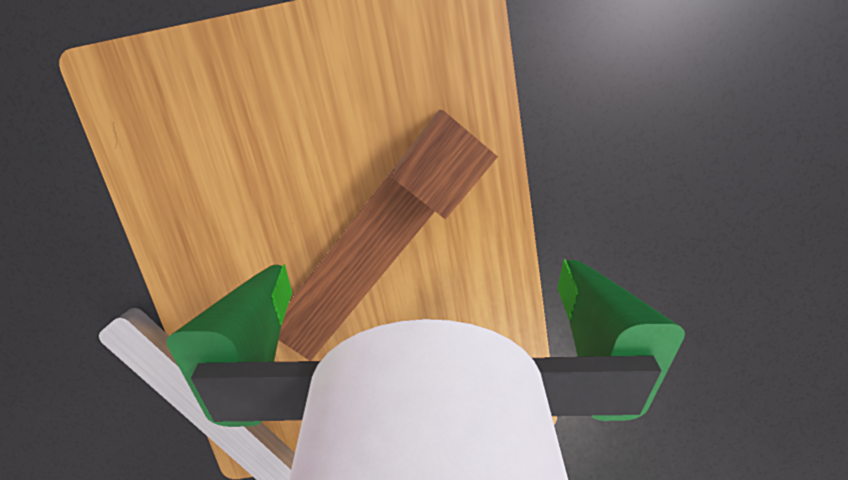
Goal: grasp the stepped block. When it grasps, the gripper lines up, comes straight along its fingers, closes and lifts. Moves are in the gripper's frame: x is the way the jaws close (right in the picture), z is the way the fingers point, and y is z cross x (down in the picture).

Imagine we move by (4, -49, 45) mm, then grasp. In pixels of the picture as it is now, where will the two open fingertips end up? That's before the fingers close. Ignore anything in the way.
(302, 108) and (563, 103)

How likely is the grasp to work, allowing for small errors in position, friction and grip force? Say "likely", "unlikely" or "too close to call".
unlikely

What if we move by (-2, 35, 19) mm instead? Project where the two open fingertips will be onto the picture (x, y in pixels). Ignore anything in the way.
(308, 308) and (531, 304)

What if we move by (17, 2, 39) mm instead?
(348, 222) and (576, 218)

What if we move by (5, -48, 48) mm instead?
(305, 108) and (562, 103)

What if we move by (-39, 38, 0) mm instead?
(213, 346) and (452, 342)

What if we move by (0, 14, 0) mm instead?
(295, 303) and (554, 299)

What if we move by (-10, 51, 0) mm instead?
(288, 363) and (518, 360)

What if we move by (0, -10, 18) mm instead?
(294, 228) and (553, 223)
